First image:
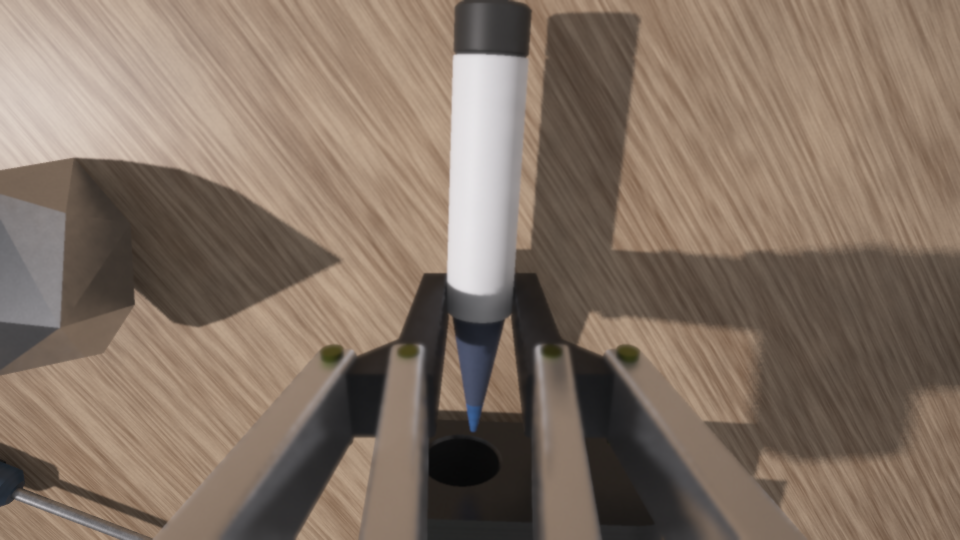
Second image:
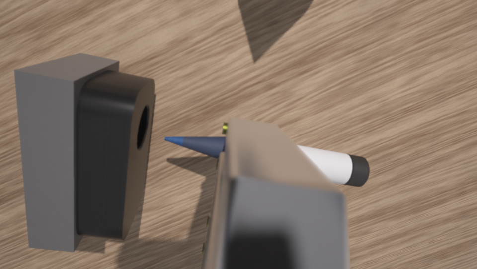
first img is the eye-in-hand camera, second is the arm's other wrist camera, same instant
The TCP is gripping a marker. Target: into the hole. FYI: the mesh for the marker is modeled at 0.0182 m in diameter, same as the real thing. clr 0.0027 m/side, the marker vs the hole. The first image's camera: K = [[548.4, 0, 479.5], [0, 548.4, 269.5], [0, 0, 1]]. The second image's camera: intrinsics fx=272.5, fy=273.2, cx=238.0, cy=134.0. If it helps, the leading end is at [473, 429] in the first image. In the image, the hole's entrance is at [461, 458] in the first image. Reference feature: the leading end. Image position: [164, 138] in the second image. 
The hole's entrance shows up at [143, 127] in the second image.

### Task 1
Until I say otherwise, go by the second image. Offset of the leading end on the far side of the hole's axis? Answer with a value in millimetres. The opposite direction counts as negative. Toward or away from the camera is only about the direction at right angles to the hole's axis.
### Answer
-0.5

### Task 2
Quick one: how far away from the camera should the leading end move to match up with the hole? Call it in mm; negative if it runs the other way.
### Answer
0.5

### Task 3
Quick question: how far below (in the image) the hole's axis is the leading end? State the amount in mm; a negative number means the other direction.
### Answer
3.8

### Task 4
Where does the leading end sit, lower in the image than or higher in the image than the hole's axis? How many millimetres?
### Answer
3.8 mm lower
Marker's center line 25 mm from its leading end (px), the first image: [477, 354]
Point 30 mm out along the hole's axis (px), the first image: [464, 372]
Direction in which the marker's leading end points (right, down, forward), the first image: [-0.04, 0.95, 0.31]
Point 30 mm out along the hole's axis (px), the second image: [199, 137]
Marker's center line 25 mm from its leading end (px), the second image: [211, 146]
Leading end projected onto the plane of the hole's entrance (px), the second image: [141, 134]
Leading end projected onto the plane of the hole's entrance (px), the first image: [471, 463]
